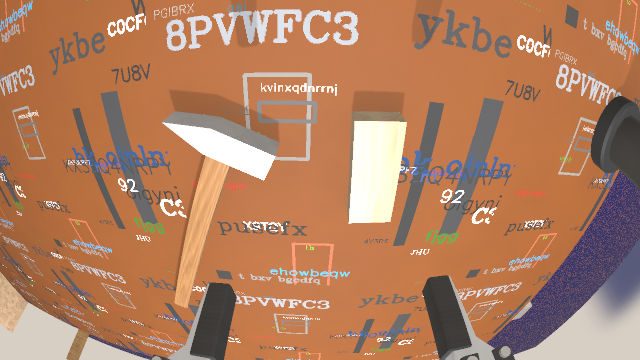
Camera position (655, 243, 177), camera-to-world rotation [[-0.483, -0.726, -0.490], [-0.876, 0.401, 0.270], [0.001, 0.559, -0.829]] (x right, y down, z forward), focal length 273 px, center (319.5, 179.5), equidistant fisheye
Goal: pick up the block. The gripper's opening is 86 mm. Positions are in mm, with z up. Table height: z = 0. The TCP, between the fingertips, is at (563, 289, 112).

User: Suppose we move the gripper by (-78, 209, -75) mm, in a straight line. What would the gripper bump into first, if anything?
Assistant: Nothing
